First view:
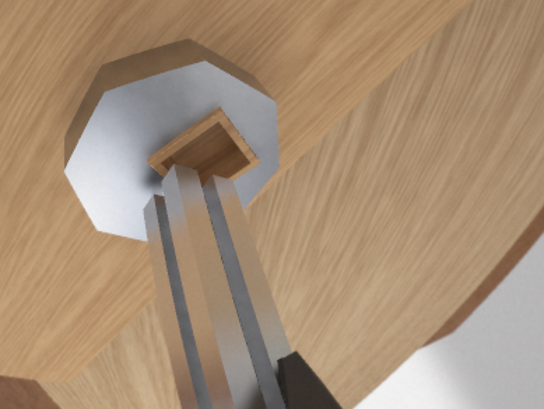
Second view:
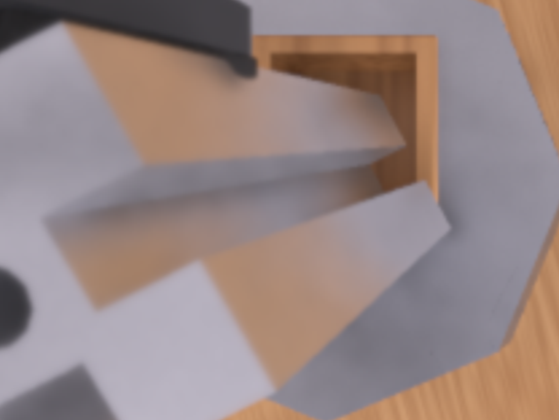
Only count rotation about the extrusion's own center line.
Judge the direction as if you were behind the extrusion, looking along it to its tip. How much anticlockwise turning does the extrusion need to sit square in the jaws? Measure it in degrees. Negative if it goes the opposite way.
-27
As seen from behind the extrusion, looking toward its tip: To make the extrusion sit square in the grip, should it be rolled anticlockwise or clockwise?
Clockwise
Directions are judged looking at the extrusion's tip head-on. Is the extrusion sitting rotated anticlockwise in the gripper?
No
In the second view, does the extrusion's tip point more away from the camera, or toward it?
Away
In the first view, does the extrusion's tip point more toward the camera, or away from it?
Away
